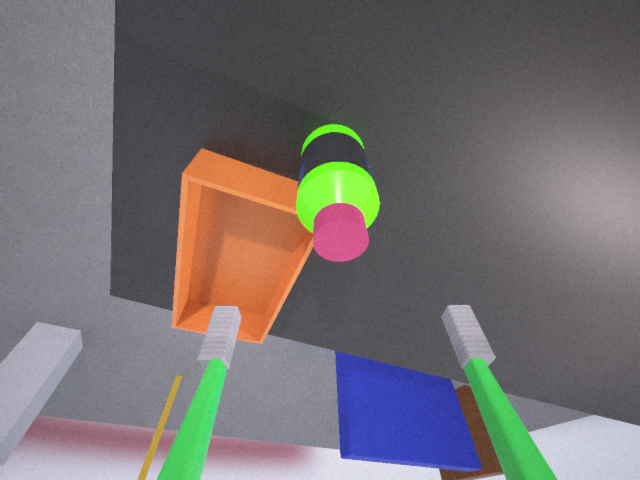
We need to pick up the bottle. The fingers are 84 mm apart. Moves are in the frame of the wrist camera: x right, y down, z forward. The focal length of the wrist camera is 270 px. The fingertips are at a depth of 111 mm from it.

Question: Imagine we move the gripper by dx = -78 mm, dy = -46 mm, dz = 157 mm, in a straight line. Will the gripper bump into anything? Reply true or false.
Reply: true

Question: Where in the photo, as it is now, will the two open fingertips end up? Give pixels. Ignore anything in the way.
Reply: [208, 223] and [293, 223]

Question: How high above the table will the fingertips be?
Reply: -13 mm

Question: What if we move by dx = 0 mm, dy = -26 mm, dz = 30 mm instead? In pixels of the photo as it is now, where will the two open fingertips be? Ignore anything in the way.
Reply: [257, 246] and [417, 246]
